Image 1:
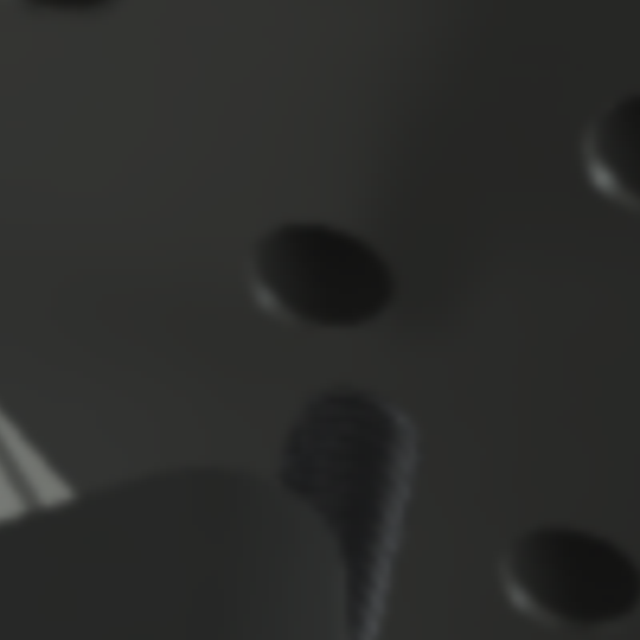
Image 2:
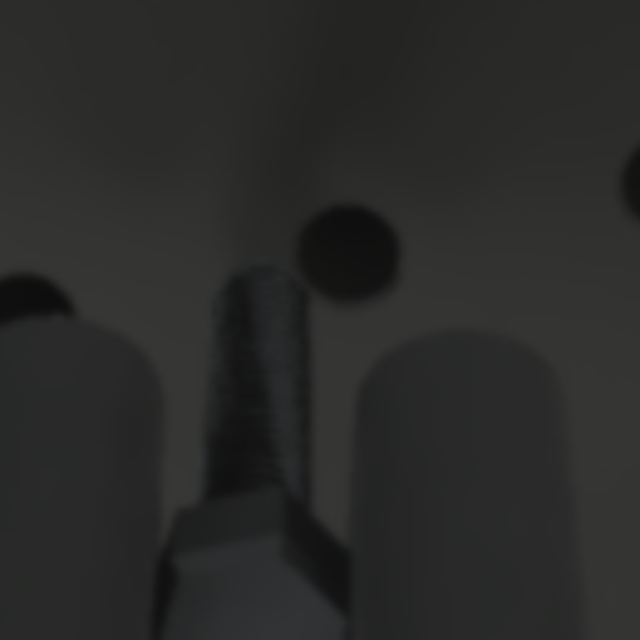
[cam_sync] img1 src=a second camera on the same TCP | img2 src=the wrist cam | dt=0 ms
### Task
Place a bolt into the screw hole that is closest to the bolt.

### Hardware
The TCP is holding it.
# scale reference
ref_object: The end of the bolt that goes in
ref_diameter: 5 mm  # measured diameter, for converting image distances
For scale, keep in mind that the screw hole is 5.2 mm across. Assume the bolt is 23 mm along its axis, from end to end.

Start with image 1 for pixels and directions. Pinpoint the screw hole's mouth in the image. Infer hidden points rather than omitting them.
x=321, y=281

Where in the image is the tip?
x=357, y=434

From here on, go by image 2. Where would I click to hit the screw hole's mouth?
x=348, y=256

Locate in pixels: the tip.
x=262, y=305

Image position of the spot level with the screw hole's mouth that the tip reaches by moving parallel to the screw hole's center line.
x=265, y=267

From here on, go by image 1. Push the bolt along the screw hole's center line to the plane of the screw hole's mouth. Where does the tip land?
x=378, y=360

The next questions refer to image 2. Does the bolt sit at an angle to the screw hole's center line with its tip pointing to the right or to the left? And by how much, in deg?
Left, 1.2 deg

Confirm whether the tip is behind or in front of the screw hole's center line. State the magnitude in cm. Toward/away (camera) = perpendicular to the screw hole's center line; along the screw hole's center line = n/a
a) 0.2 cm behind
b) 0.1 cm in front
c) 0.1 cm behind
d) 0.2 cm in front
c

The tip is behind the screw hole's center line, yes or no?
Yes

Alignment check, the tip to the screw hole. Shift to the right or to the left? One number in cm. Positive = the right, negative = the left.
0.4

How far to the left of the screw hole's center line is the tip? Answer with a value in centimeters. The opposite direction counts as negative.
0.4

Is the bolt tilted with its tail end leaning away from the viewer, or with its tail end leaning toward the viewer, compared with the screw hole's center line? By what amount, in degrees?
Away, 1.5 deg
